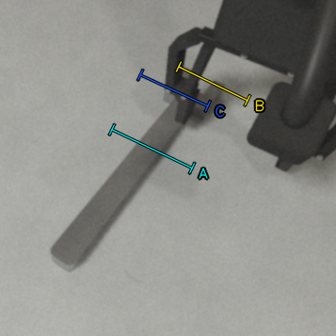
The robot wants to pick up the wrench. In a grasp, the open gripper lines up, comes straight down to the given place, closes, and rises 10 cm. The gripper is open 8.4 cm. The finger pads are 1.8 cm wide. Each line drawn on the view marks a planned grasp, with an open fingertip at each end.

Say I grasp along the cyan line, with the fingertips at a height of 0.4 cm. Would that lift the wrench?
Yes
